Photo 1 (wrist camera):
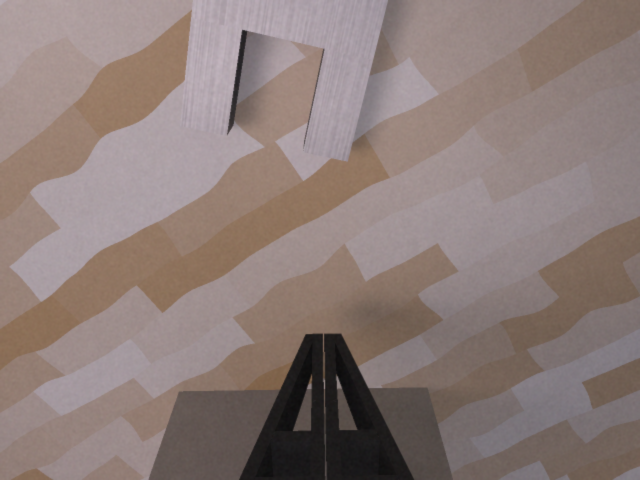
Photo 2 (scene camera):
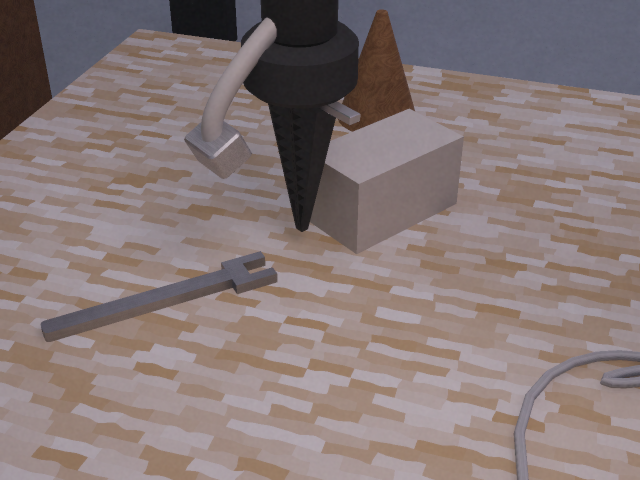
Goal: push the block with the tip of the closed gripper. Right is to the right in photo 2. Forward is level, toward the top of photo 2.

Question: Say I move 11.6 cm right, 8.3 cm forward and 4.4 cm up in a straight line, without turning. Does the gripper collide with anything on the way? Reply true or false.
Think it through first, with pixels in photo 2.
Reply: Path of the gripper's tip: [301, 228] to [446, 125]
Height above the table: 1.5 cm to 6.0 cm
After 2.1 cm, a finger hits the block at [328, 164].
Answer: true
